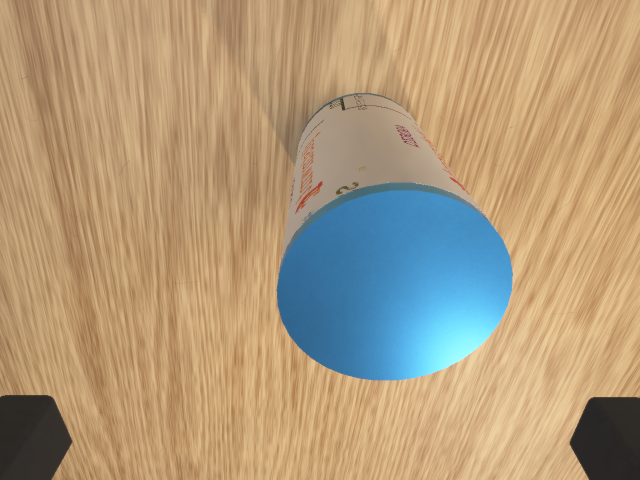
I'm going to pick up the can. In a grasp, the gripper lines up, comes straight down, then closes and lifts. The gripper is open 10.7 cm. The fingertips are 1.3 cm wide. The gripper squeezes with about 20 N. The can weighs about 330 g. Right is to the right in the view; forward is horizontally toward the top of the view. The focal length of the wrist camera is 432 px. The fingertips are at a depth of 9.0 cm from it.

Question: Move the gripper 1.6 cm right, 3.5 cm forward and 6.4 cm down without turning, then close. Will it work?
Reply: No.

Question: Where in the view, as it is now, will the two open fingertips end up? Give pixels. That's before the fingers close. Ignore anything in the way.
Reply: (195, 157) and (553, 158)

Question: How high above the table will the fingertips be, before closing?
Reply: 9.6 cm

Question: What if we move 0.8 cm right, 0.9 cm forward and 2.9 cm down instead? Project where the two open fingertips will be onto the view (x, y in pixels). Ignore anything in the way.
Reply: (145, 301) and (562, 302)

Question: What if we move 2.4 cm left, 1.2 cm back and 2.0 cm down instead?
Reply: (26, 384) and (432, 386)
